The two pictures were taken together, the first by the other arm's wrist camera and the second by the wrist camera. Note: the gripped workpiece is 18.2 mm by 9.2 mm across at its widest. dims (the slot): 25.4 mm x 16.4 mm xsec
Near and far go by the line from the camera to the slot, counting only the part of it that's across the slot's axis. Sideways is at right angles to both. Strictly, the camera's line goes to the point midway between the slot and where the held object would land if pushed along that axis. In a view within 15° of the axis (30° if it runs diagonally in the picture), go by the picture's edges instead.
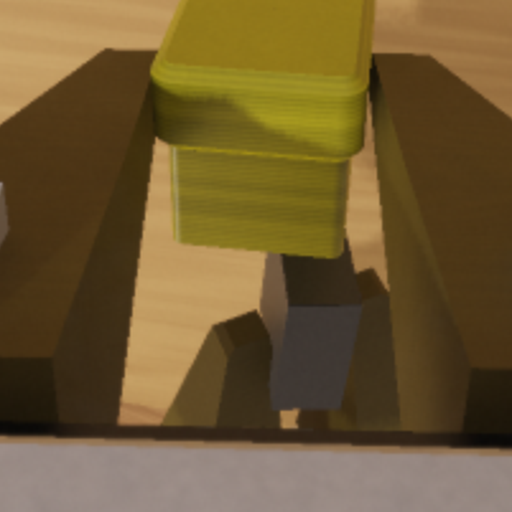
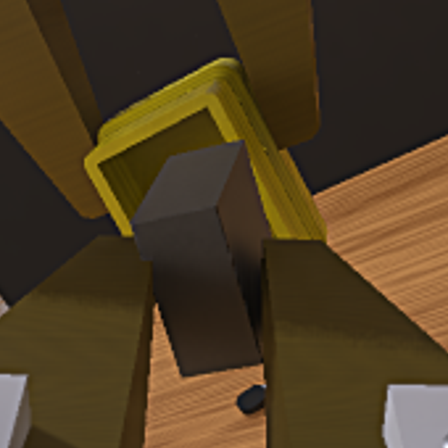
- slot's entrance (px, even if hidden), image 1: [271, 176]
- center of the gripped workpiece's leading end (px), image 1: [315, 250]
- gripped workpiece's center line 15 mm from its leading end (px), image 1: [302, 326]
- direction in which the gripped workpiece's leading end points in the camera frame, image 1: [0.08, -0.80, -0.60]
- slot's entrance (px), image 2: [198, 221]
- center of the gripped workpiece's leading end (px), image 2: [227, 218]
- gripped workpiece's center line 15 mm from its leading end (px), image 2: [207, 270]
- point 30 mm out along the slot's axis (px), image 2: [161, 298]
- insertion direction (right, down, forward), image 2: [0.16, -0.30, 0.94]
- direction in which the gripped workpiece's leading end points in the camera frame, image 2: [0.20, -0.41, 0.89]
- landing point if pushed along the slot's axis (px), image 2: [236, 196]
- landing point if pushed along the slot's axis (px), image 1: [318, 183]
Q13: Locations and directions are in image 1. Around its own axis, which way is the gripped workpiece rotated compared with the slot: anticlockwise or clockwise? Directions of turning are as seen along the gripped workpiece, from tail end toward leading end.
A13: clockwise
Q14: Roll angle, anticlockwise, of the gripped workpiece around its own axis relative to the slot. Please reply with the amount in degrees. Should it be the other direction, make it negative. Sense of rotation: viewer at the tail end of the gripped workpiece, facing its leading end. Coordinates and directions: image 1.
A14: -13
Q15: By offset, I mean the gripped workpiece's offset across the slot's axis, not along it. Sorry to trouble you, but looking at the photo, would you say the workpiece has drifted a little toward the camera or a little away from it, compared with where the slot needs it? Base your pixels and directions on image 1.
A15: toward
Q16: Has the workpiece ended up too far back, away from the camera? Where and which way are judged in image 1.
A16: No
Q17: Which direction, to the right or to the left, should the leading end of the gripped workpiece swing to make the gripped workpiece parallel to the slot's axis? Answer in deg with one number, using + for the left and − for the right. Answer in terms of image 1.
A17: 5
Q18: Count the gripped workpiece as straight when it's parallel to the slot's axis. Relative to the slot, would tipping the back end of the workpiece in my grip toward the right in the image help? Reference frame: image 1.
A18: Yes
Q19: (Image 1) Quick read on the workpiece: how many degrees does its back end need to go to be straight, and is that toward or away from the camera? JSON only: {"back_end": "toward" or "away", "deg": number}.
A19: {"back_end": "toward", "deg": 5}
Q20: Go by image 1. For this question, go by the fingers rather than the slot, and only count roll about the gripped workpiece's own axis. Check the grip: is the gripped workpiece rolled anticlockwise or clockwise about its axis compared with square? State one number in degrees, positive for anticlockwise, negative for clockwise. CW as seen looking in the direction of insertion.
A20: 17
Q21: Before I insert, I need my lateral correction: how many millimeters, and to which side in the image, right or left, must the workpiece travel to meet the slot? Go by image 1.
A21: 5.9 mm, left
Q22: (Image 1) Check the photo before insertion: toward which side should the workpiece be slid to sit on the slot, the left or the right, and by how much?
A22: The left, 5.9 mm
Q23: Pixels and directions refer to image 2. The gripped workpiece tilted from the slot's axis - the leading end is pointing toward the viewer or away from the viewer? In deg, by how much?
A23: 7° toward
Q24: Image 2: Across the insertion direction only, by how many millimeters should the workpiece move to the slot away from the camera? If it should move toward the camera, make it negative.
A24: +5.2 mm
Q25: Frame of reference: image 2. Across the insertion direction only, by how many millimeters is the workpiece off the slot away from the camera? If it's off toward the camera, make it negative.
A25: -5.2 mm
